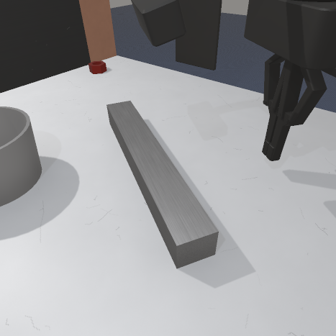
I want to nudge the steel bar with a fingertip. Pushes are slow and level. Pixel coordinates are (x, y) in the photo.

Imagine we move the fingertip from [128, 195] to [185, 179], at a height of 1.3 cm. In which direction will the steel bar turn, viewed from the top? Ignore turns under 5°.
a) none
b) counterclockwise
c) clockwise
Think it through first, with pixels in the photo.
In the photo, it goes mostly right.
The center of mass is at [146, 160].
The push's line passes below the center of mass.
Pushing right, below the center of mass, turns it counterclockwise.
Answer: b
